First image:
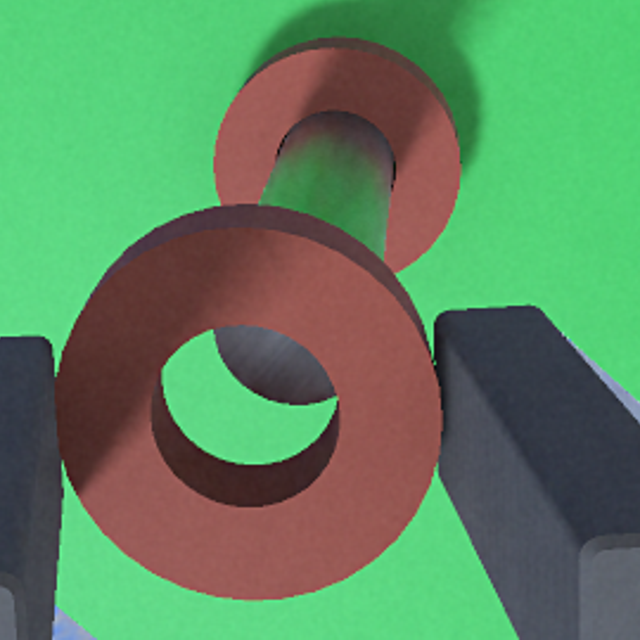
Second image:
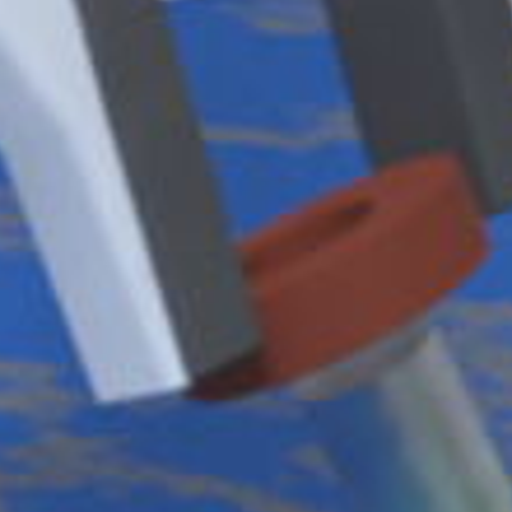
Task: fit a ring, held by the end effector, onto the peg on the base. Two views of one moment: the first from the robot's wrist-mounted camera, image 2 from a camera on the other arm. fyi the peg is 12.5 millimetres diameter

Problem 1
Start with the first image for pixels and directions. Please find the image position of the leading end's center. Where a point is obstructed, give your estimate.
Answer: (250, 380)
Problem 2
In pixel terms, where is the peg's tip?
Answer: (293, 329)
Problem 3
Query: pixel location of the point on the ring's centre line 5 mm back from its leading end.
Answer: (246, 403)
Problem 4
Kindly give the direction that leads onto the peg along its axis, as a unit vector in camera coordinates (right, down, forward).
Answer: [0.20, -0.18, 0.96]
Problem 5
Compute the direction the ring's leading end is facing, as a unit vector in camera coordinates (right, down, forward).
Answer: [0.13, -0.13, 0.98]
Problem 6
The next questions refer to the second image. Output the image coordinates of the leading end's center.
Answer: (334, 321)
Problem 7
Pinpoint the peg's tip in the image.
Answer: (363, 358)
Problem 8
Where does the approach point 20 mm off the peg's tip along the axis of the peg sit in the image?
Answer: (268, 161)
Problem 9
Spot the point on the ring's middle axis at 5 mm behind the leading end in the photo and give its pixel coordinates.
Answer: (311, 270)
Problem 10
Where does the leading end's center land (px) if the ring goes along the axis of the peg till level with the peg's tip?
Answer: (360, 374)
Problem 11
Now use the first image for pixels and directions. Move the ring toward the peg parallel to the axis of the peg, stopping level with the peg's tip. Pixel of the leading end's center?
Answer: (258, 353)
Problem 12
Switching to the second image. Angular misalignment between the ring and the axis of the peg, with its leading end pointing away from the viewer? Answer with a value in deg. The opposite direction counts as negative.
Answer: -5
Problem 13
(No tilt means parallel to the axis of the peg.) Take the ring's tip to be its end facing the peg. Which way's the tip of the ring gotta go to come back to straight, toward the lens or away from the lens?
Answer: Away
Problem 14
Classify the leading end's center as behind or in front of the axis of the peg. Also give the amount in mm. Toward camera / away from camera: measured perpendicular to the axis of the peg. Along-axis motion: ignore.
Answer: 3.3 mm in front
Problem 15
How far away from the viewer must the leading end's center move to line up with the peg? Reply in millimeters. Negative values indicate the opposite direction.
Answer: 3.3
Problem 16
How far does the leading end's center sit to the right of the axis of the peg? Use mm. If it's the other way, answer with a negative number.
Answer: -0.8
